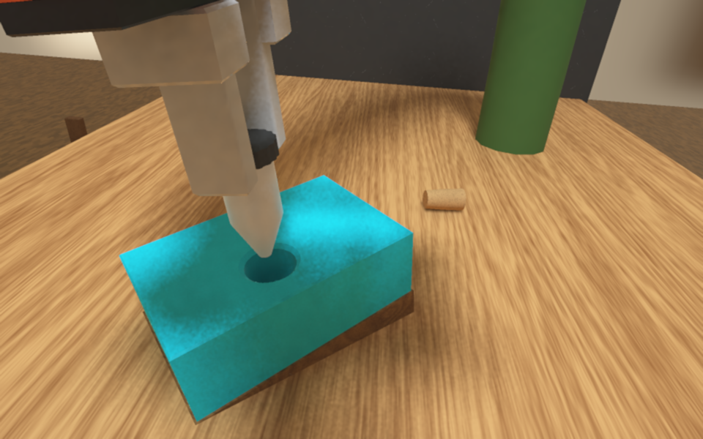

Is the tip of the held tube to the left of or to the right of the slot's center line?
left

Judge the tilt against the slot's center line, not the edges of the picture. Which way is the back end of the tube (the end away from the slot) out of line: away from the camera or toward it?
Away from the camera

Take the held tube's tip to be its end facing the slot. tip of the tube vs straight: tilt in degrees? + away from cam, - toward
-2°

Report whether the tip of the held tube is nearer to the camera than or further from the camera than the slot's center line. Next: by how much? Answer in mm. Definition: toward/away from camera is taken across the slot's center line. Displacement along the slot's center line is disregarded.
7.9 mm nearer

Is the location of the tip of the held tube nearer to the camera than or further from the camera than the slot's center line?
nearer

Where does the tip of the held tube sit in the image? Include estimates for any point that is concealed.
(265, 253)

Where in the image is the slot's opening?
(269, 261)

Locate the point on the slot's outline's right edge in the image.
(295, 255)

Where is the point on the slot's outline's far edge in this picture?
(266, 246)

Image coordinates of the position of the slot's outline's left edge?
(243, 267)

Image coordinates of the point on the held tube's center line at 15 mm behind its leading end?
(258, 223)

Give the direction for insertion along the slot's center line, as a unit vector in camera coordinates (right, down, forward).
[0.05, 0.82, 0.57]

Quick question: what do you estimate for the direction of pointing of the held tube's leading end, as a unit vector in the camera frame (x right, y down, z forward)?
[0.08, 0.84, 0.54]

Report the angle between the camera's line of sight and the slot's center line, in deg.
51

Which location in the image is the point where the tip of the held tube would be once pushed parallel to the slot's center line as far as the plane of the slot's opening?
(269, 273)
